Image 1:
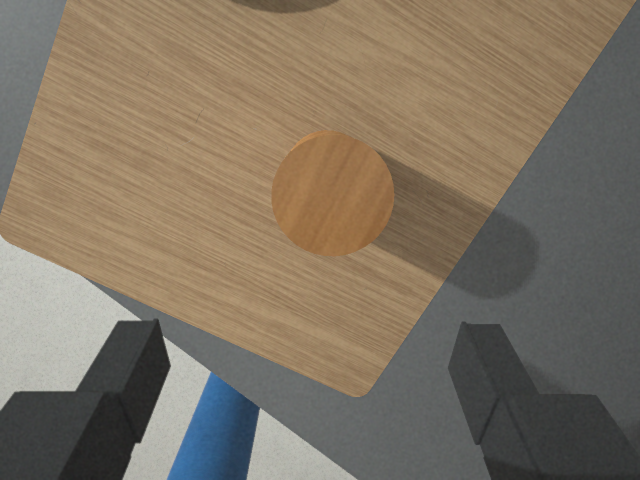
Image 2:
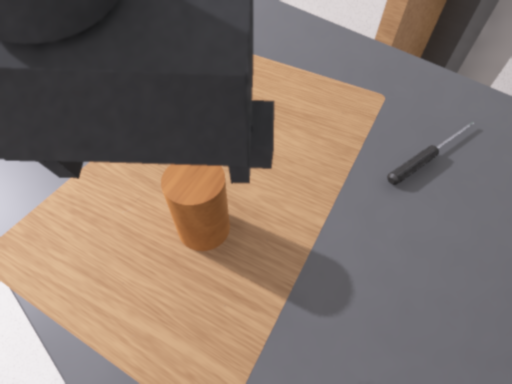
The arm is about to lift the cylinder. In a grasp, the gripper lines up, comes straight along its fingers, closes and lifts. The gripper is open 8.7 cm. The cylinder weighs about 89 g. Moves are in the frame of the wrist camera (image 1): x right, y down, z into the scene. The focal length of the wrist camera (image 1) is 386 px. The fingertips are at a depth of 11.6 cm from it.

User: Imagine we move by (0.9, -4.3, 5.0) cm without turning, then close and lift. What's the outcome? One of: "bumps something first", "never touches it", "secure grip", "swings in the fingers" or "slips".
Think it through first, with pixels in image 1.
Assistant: Open fingertips: (232, 211) and (434, 214)
Their height above the table: 6.8 cm
Way in: clear.
The fingers overlap it by 1.0 cm from their tips.
Width at the pads: 4.9 cm
Once gripped, the pads press on it head-on.
Weight: about 89 g
Center of mass: (329, 183)
The pads can hold that.
Answer: secure grip
